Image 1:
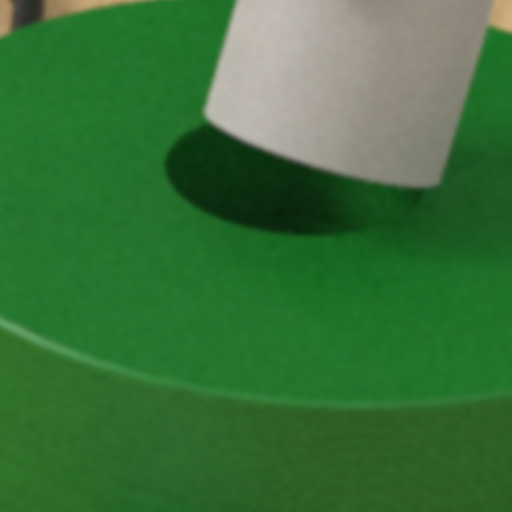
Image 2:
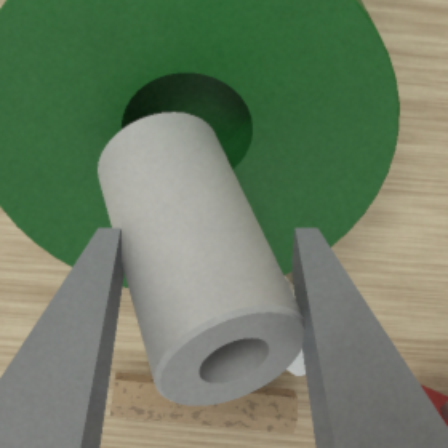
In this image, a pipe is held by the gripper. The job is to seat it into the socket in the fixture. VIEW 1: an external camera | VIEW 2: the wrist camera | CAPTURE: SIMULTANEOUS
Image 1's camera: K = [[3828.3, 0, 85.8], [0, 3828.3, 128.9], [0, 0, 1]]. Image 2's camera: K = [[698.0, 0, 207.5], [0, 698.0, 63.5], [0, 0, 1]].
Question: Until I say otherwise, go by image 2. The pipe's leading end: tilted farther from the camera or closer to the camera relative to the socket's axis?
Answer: closer
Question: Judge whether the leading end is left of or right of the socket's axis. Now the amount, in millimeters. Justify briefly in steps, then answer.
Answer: Leading end at [159, 160], socket at [187, 131]
Gap along the axis ≈ 7.0 mm
Pushed straight in, it lands at [161, 143]
Its miss has a component of 24.9 px left
Scale that way ≈ 4.31 px/mm
Offset = 24.9 / 4.31 = 5.8 mm
So: 5.8 mm left
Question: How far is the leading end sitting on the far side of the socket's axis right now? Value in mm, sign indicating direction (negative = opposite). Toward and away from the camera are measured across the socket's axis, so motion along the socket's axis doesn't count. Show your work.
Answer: Image 2: leading end at [159, 160], socket at [187, 131]
Image 1: leading end at [322, 145], socket at [295, 171]
Let g be the gap along the axis, d the offset away from image 2's camera, and s the offset to the right in image 2
s ≈ -5.8 mm
In image 2 it looks 6.9 mm out along the axis: 0.53 g + 0.85 d + 0.03 s = 6.9
In image 1 it looks 3.2 mm out along the axis: 0.88 g - 0.08 d + 0.46 s = 3.2
Solving: g = 7.0 mm, d = 3.9 mm
So: +3.9
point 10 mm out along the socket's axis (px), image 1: [301, 95]
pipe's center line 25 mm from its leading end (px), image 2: [191, 247]
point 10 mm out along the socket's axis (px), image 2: [185, 155]
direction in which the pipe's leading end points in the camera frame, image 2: [-0.31, -0.58, 0.76]
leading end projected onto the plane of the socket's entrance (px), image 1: [317, 199]
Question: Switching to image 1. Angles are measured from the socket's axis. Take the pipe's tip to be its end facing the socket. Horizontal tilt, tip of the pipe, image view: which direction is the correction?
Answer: Right
